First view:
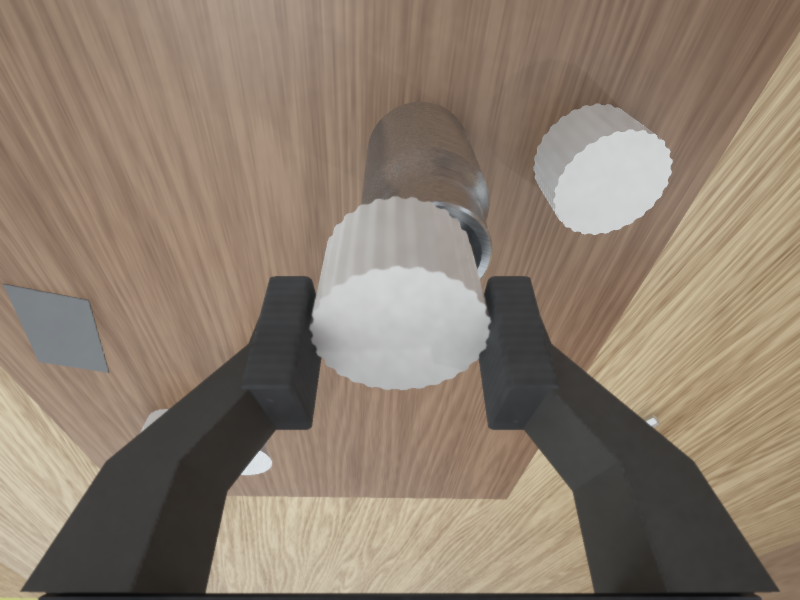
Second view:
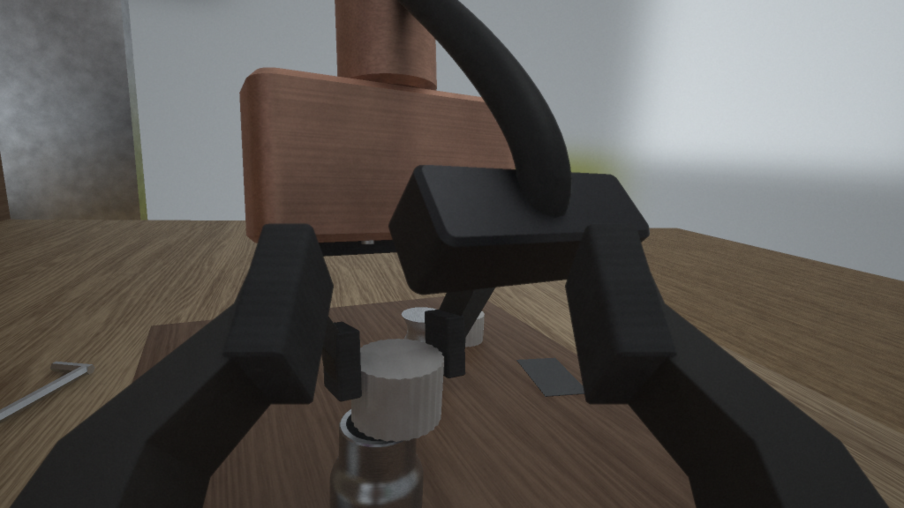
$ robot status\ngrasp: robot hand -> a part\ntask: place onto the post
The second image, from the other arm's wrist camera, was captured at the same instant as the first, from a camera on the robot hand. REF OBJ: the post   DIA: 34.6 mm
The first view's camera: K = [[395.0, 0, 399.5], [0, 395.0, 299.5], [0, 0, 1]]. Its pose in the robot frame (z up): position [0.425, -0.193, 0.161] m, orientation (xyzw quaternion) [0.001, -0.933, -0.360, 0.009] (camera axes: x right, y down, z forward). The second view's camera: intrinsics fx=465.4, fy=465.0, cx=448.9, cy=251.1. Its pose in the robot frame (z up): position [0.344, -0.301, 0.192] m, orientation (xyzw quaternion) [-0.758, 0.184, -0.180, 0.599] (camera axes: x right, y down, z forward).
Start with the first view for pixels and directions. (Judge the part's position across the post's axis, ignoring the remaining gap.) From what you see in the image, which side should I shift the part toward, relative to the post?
The right
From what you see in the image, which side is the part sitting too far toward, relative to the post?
The left
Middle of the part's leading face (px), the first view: (398, 262)
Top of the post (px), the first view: (431, 258)
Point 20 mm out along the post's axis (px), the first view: (437, 307)
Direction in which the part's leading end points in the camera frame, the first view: [-0.02, -0.67, 0.74]
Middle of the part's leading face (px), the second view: (396, 414)
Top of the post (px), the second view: (378, 421)
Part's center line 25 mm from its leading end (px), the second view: (398, 363)
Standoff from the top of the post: 0.9 mm
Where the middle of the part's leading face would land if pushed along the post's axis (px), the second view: (396, 415)
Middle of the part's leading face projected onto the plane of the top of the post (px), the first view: (398, 261)
